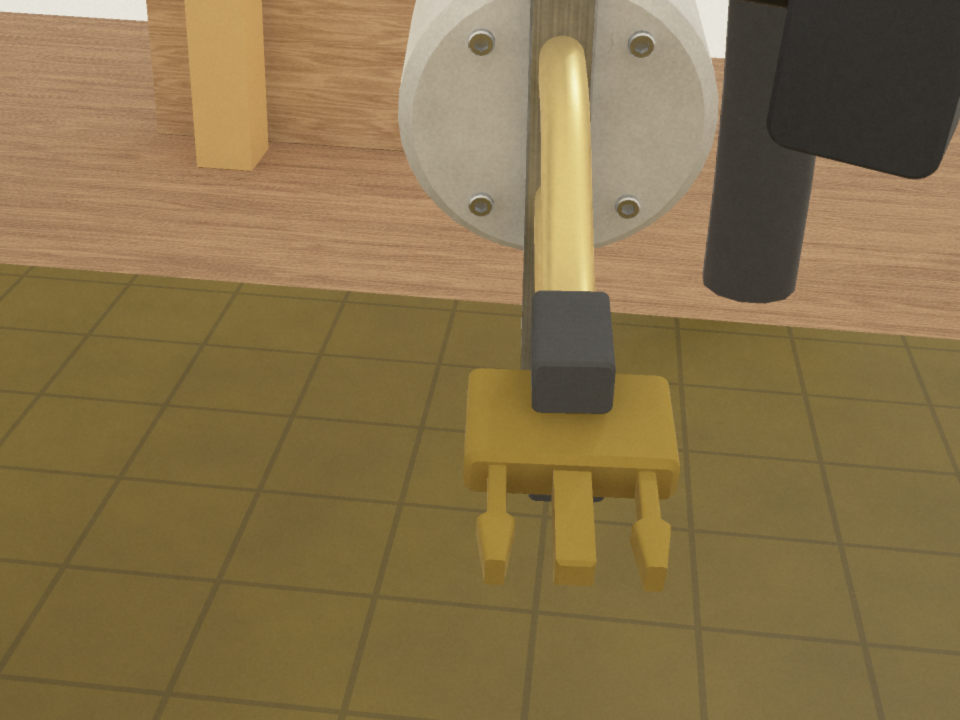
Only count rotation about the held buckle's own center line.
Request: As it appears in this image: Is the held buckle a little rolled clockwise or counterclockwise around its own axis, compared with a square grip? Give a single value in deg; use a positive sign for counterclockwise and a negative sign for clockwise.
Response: -1.8
